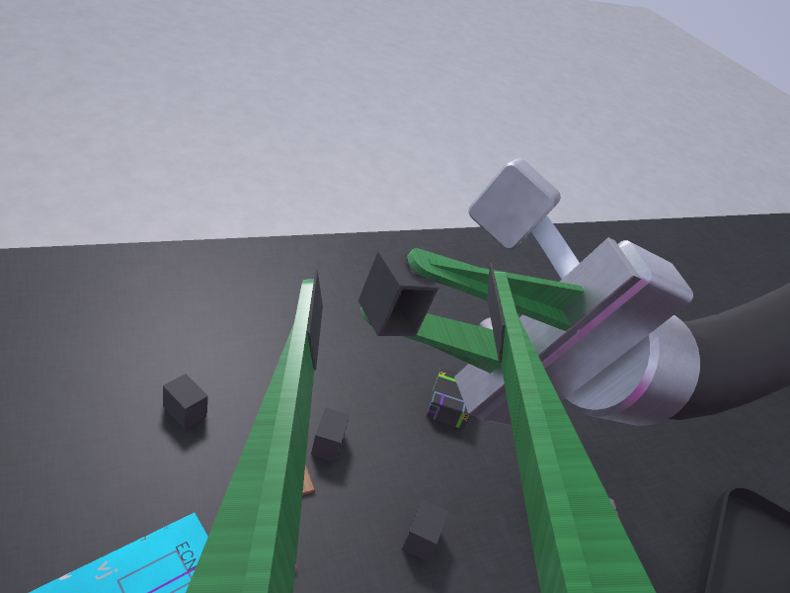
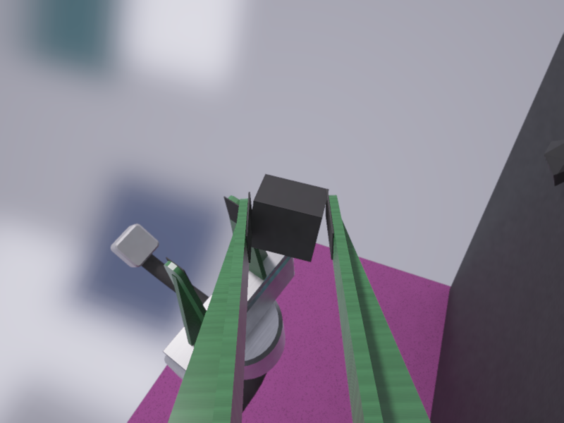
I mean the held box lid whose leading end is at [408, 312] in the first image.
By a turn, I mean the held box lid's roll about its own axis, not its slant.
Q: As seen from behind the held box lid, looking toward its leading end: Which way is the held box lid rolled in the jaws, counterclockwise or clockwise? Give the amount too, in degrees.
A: Clockwise, 13°
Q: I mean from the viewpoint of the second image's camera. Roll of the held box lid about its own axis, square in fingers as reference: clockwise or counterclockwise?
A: Clockwise
